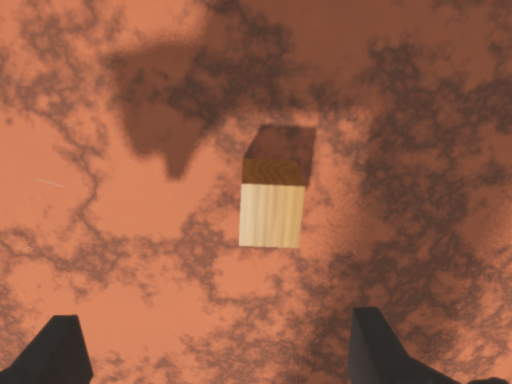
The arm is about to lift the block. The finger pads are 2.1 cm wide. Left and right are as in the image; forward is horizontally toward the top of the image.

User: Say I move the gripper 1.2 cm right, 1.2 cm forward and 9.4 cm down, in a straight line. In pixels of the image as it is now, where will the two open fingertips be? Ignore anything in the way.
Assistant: (184, 173) and (327, 170)

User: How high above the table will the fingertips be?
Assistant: -3.0 cm

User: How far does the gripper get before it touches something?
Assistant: About 6.6 cm
